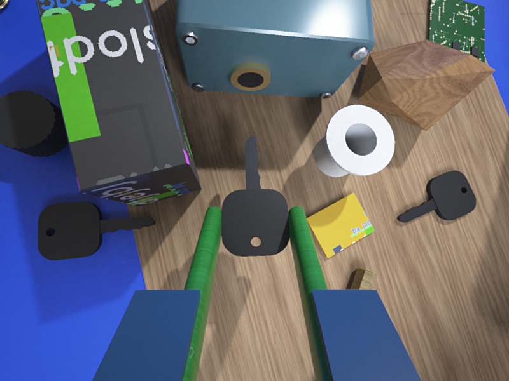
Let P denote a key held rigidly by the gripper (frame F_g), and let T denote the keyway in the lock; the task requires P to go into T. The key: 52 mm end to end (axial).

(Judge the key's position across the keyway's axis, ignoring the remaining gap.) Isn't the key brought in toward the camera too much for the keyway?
Yes
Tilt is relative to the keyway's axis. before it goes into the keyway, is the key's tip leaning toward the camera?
no
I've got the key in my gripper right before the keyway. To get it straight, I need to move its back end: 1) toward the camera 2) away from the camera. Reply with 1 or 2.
2
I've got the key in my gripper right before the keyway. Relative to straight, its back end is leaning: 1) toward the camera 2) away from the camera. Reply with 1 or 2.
1
